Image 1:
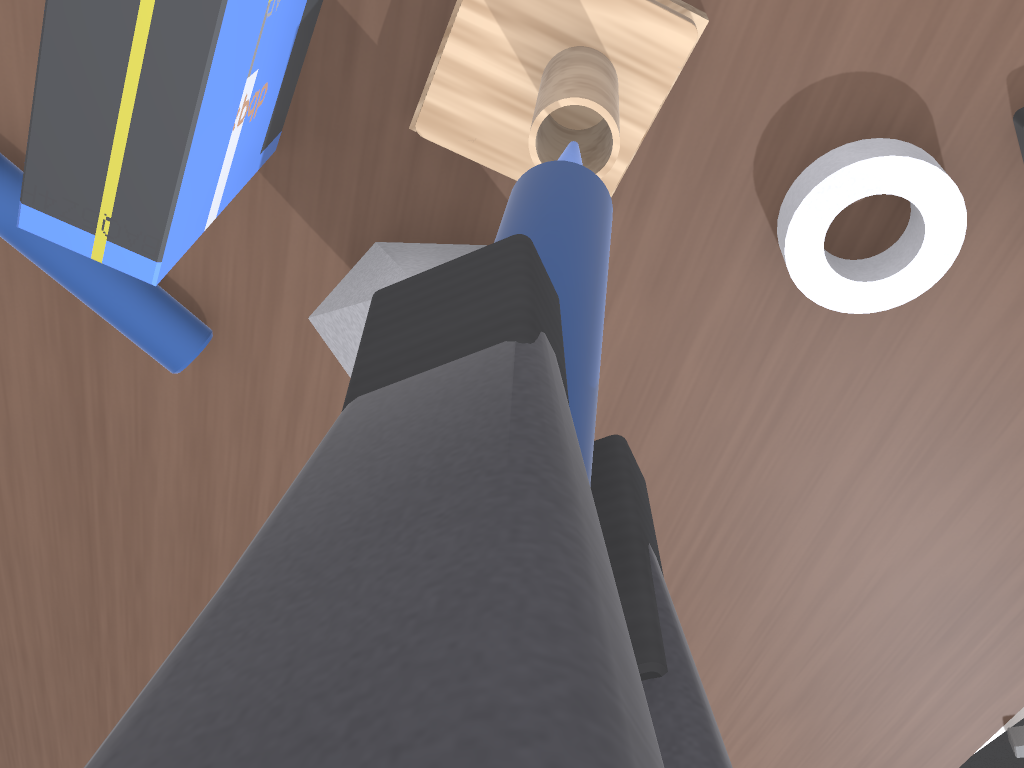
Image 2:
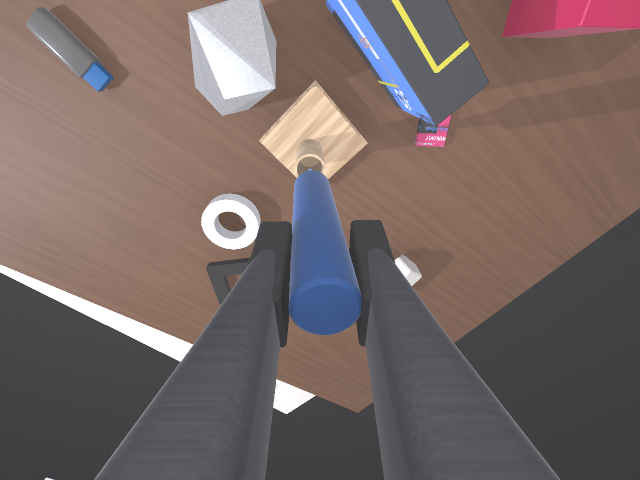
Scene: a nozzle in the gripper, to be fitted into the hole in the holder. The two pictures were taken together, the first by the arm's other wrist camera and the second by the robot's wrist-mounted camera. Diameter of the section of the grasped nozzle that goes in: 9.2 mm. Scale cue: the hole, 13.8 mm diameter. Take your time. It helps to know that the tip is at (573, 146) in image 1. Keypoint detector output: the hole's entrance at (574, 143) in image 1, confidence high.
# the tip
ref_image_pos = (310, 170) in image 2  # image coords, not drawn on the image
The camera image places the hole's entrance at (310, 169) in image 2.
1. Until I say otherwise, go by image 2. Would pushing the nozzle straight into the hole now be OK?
Yes. It's lined up and straight, so slide it straight in.
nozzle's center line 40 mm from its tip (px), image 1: (553, 245)
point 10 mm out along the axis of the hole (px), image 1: (572, 164)
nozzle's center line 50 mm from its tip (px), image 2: (314, 207)
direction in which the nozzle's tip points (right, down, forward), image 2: [-0.06, -0.48, 0.88]
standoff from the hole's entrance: 0.13 cm
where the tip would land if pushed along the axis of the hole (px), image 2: (310, 169)
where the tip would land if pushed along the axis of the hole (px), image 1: (573, 143)
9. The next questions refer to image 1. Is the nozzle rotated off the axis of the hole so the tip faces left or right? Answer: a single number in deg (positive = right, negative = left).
2
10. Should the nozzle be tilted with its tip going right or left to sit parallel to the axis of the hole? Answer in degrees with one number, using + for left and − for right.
2
